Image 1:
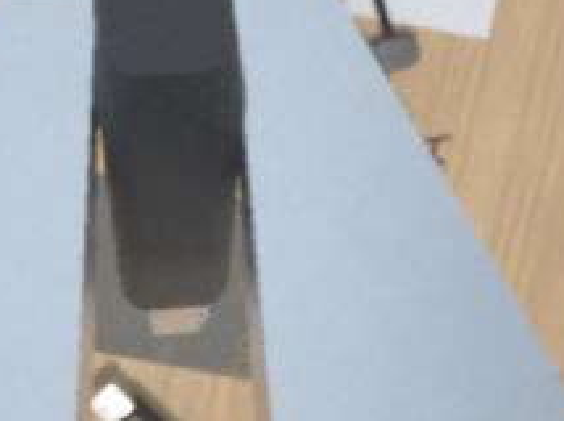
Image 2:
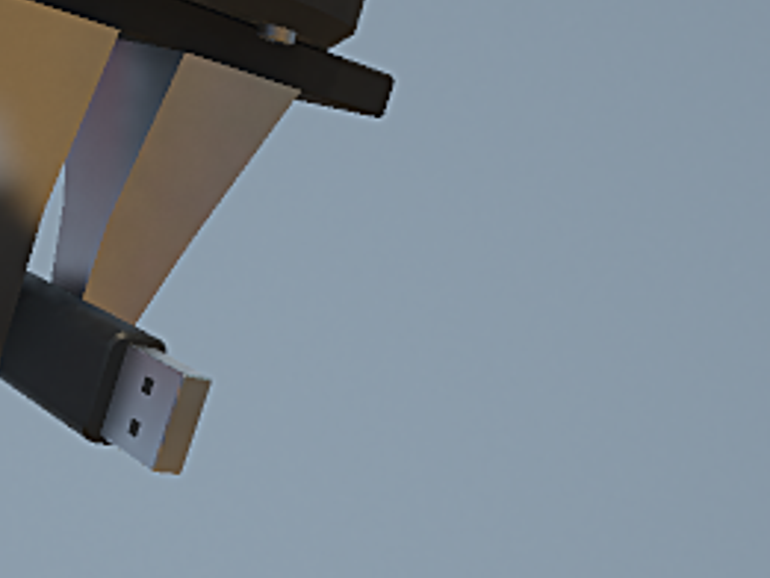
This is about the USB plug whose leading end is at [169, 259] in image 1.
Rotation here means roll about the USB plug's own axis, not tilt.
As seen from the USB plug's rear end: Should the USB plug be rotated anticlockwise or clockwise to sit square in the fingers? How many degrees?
Clockwise, 4°

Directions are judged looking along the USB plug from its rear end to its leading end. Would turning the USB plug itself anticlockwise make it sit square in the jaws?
No

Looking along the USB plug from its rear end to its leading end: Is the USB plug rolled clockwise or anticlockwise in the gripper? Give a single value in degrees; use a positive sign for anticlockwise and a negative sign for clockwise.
4
